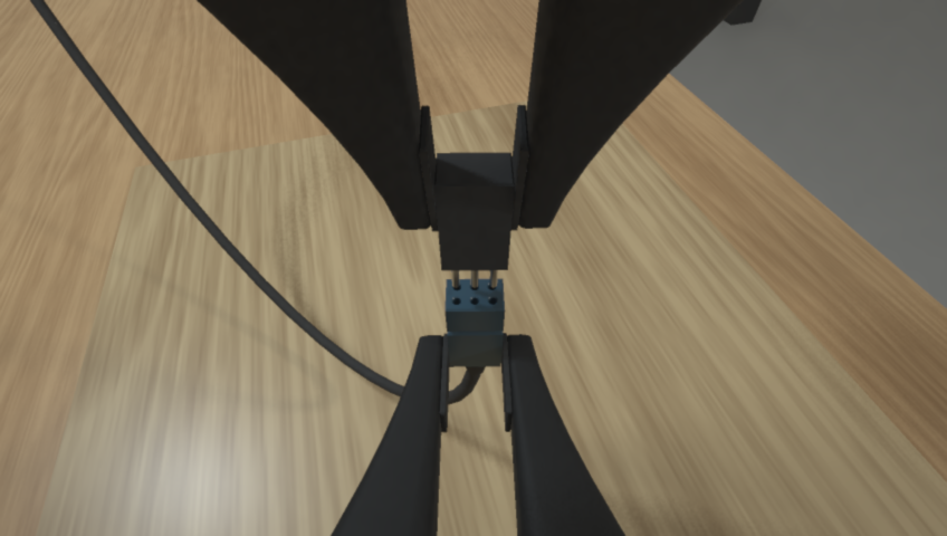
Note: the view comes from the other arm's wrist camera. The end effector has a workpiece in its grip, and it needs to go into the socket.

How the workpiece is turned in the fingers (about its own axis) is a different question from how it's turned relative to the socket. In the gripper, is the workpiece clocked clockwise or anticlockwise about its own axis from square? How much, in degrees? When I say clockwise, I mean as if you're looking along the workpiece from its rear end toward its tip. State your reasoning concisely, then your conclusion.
Across its tip, its midline runs from (453, 277) to (495, 277)
Square in the fingers, that would run from (453, 277) to (495, 277)
So it's rolled about 0°
Answer: 0°
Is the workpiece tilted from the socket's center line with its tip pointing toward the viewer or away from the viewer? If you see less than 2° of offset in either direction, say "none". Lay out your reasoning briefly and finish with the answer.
If it were straight, the workpiece would be seen about 39° from end-on
It's seen about 40° from end-on
Its rear end leans 40 - 39 = 1° away from the viewer, so its tip points toward the viewer
Answer: none
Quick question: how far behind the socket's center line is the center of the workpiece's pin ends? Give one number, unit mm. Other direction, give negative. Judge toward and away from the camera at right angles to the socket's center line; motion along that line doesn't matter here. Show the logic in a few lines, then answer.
Tip at (474, 277), socket at (474, 293)
Gap along the axis ≈ 5.0 mm
Pushed straight in, it lands at (474, 293)
Its miss has a component of 0.0 px away from the viewer
Scale that way ≈ 4.03 px/mm
Offset = 0.0 / 4.03 = 0.0 mm
Answer: 0.0
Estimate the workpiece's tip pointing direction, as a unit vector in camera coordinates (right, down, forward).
[0.00, 0.65, 0.76]
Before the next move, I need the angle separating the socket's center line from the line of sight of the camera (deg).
37°
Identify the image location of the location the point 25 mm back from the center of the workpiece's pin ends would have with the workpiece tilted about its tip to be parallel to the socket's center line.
(473, 170)
